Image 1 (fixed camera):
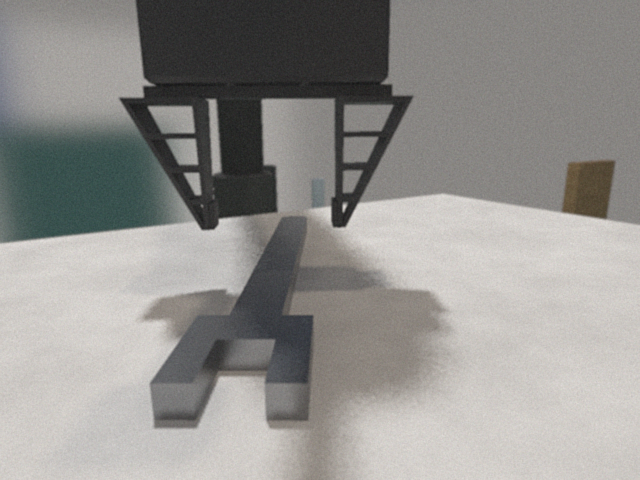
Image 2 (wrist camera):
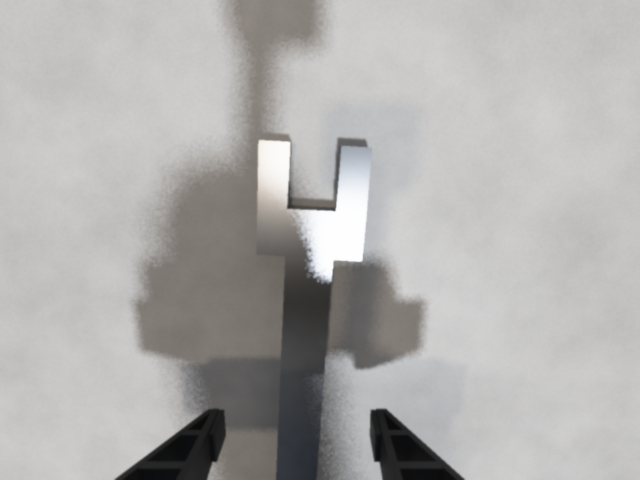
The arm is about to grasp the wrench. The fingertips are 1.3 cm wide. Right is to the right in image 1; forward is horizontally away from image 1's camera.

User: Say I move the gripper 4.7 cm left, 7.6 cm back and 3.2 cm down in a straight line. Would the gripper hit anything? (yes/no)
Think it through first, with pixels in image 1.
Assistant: Path of the gripper's tip: (274, 226) to (131, 355)
Height above the table: 3.3 cm to 0.1 cm
After 6.2 cm, a finger hits the wrench at (263, 304).
Answer: yes
